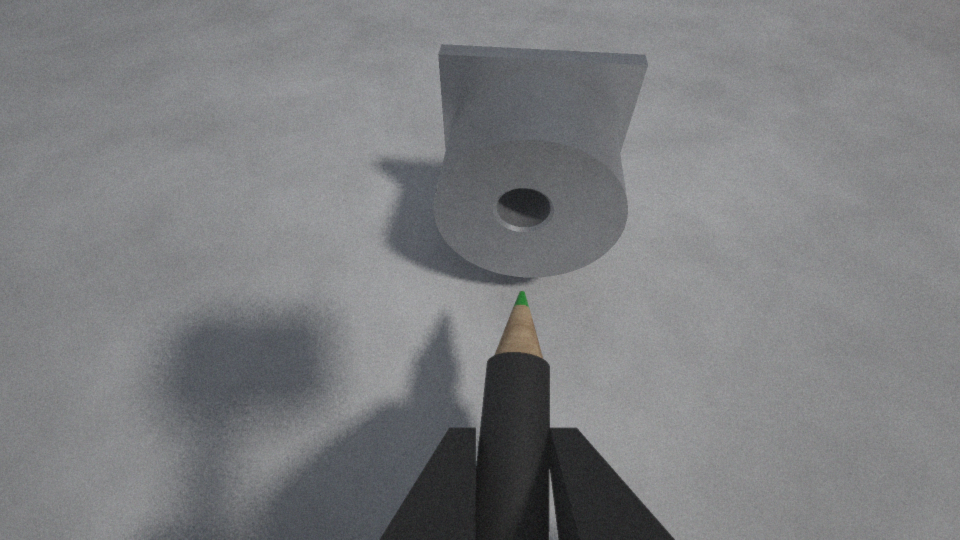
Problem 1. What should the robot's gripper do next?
Shift the held object 1 mm to the left and 3 mm nearer to the camera. Then guide it straight in.
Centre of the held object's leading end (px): [522, 292]
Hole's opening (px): [523, 211]
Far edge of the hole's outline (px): [522, 229]
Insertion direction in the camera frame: [0.10, -0.79, 0.60]
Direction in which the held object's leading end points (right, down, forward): [0.10, -0.79, 0.60]
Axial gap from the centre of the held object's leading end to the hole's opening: 29 mm
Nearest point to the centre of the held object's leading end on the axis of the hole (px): [518, 286]
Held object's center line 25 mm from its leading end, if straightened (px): [517, 377]
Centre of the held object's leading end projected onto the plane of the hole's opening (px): [526, 217]
